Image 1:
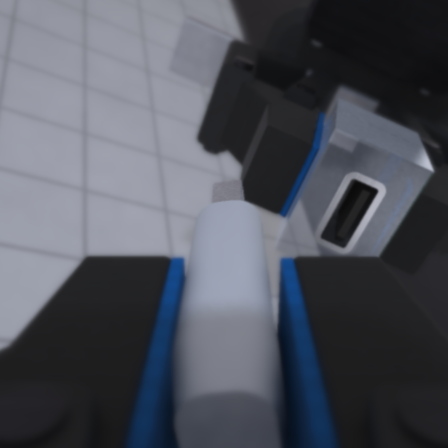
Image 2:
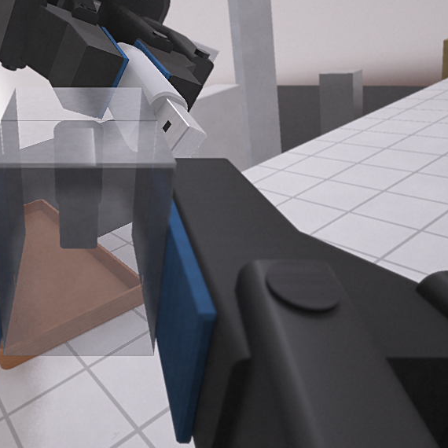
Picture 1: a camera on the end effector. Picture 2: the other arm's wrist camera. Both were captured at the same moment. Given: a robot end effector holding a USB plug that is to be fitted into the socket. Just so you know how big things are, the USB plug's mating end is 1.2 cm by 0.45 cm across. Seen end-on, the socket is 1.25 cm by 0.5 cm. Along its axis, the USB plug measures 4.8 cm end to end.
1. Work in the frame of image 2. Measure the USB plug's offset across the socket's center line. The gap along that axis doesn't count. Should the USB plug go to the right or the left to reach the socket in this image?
The left
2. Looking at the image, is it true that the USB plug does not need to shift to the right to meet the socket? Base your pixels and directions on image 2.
Yes
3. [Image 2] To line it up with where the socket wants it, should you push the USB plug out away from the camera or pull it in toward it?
Pull in
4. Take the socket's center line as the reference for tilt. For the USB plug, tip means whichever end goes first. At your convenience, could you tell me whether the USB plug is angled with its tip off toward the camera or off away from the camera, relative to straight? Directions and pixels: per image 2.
Away
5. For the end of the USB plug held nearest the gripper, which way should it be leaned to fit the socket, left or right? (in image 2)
right
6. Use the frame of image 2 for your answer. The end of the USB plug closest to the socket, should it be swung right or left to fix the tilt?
It should be swung left.
